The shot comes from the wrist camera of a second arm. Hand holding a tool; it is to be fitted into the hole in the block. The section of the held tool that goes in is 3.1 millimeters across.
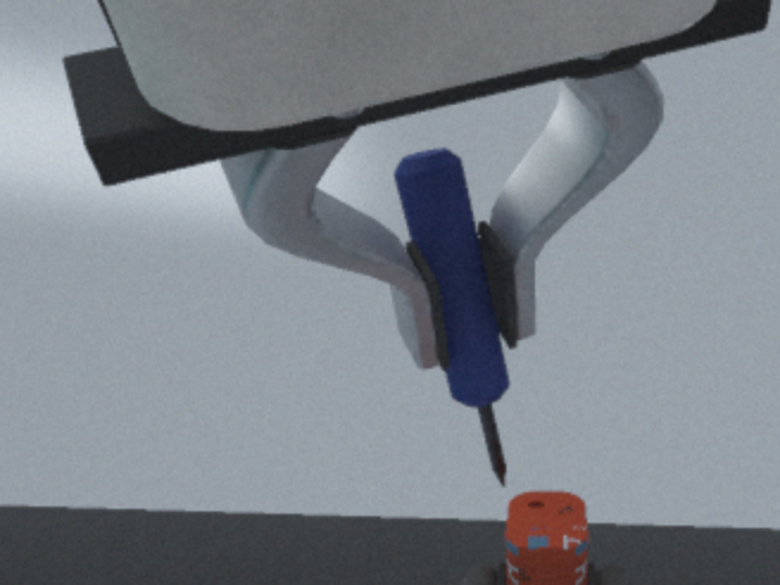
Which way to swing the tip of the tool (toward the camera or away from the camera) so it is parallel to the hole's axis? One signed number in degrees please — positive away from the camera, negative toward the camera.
-4
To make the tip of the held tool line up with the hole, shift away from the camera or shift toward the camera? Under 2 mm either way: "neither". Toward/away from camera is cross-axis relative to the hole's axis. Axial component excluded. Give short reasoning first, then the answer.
Tip at (503, 487), hole at (536, 504)
Gap along the axis ≈ 2.5 mm
Pushed straight in, it lands at (504, 497)
Its miss has a component of 6.9 px away from the camera
Scale that way ≈ 2.04 px/mm
Offset = 6.9 / 2.04 = 3.4 mm
Answer: Toward
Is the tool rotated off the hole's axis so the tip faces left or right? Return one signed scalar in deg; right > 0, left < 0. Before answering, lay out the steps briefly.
Tip at (503, 487)
50 mm back along its center line: (447, 248)
If it were straight, that would be at (497, 239)
The difference has a component of 49.5 px left
At about 5.49 px/mm, that's 49.5 / 5.49 = 9.0 mm
Its rear end leans asin(9.0 / 50) = 10° that way, so its tip points right
Answer: 10
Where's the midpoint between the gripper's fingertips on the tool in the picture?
(468, 339)
